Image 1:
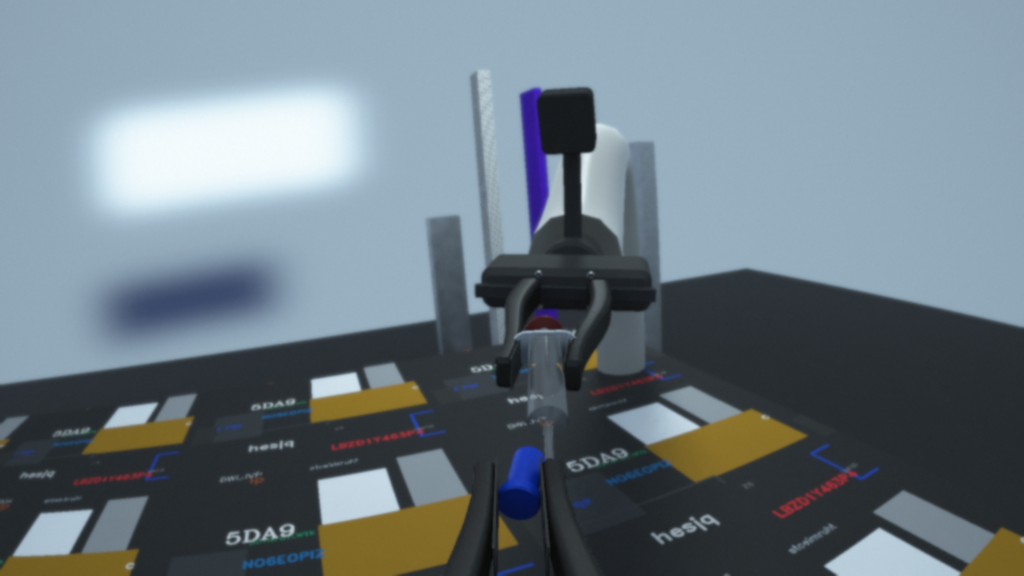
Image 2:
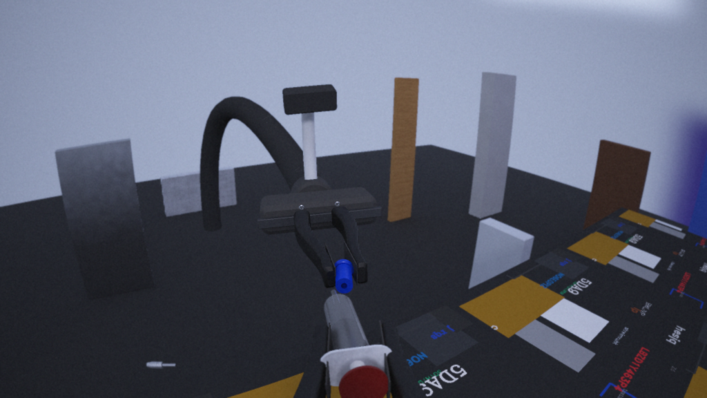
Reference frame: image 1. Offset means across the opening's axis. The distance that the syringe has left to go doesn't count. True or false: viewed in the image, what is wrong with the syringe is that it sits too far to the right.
True
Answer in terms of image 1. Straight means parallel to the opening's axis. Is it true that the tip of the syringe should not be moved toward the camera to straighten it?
No
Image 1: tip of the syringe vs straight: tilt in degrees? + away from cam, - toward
+5°
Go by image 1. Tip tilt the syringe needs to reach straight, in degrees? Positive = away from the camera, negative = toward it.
-5°
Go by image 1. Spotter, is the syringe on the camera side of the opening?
No
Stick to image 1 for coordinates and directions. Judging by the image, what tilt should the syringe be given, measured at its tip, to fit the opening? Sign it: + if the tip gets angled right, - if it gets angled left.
-8°
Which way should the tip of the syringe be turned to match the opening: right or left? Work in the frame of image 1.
Left
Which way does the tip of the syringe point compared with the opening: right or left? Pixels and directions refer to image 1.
Right
